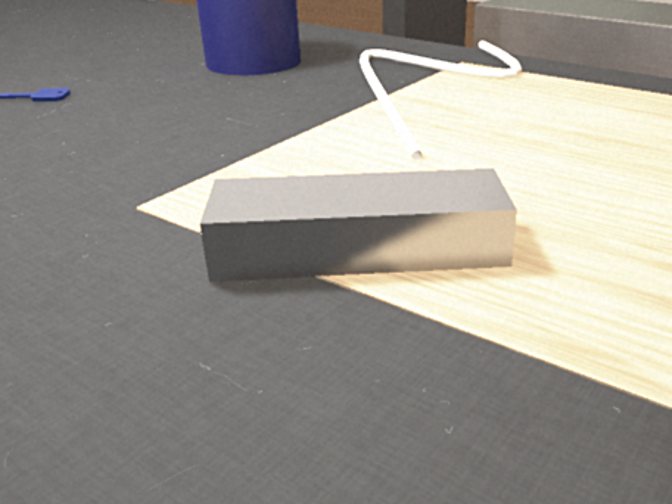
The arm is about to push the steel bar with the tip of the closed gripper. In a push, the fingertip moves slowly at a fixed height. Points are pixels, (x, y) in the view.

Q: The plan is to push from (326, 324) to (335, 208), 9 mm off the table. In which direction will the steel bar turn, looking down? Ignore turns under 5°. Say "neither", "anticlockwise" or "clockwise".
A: clockwise

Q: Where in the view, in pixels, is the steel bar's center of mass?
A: (359, 221)

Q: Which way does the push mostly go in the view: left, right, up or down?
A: up
